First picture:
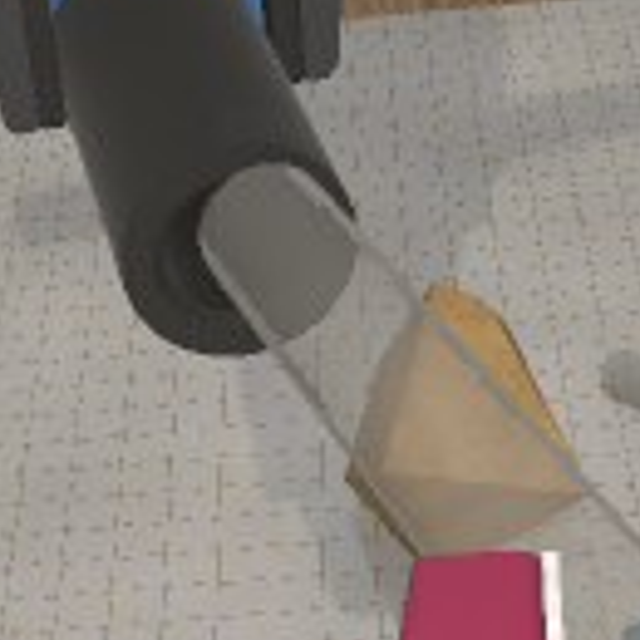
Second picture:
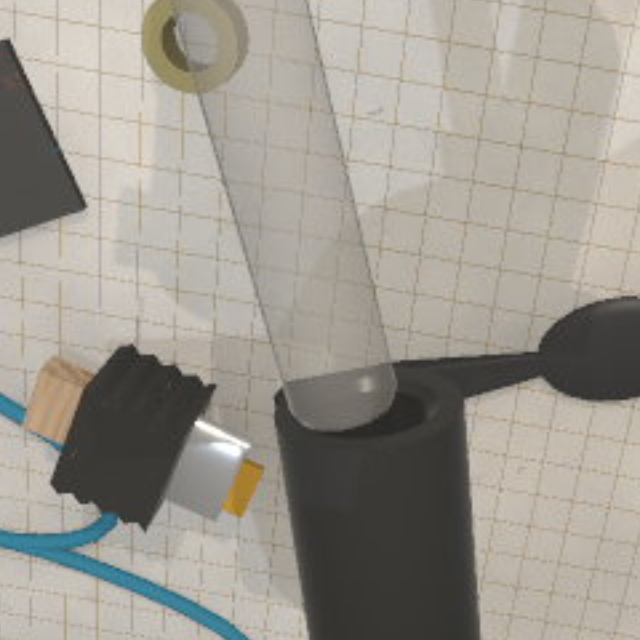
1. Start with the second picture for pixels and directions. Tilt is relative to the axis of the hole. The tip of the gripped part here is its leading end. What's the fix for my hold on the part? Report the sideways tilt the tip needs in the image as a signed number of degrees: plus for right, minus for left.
-7°
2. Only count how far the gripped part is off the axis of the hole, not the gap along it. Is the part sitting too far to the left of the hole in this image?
Yes
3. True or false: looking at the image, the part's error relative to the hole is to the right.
False
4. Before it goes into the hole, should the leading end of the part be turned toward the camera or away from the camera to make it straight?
toward
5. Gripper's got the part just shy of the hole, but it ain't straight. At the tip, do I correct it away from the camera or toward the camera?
Toward
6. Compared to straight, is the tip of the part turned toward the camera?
No
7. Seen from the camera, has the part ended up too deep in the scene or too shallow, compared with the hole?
Too shallow
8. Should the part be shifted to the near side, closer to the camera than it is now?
No
